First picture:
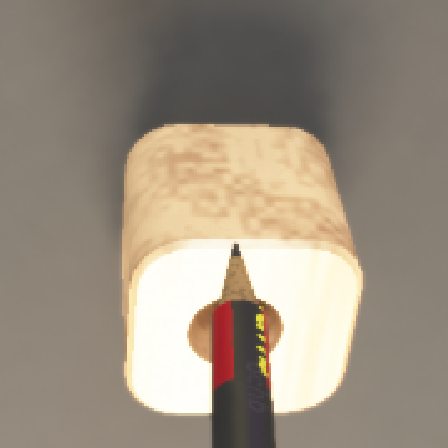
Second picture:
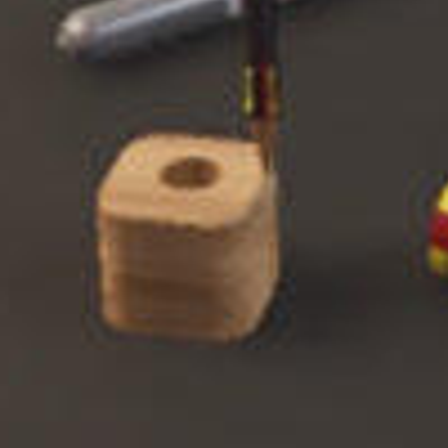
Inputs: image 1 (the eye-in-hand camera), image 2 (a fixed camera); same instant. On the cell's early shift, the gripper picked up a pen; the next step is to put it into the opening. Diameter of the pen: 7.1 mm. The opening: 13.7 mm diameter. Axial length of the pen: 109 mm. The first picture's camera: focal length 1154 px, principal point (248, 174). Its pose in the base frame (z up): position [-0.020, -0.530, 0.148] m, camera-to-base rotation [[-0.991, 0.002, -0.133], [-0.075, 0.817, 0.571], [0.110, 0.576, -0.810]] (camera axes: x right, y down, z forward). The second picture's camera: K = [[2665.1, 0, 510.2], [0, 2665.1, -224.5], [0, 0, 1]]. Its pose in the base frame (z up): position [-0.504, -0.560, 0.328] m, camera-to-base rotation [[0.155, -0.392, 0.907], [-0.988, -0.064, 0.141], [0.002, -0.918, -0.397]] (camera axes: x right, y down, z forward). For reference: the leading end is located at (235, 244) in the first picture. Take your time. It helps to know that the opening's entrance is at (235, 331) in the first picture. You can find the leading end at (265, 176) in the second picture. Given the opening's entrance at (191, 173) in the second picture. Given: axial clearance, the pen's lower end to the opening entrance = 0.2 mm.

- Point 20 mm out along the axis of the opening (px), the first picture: (251, 440)
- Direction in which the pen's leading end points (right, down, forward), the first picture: [-0.03, -0.59, 0.81]
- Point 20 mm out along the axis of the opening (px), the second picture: (186, 90)
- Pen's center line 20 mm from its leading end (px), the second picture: (262, 90)
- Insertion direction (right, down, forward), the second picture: [0.00, 0.92, 0.40]
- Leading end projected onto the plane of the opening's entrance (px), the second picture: (265, 177)
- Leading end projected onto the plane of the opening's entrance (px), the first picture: (235, 243)

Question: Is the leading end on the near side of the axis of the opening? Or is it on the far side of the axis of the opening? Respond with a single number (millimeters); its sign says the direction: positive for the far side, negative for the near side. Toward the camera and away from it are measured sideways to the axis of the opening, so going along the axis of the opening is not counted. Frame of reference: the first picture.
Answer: -15.7

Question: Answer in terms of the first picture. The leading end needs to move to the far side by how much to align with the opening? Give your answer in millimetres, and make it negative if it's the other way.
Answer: 15.7

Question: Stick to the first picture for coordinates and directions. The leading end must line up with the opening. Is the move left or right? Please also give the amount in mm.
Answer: 1.9 mm left

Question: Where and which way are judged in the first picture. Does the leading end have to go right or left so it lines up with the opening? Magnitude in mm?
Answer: 1.9 mm left

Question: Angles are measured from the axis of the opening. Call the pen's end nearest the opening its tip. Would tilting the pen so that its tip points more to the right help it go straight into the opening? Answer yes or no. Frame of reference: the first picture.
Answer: no
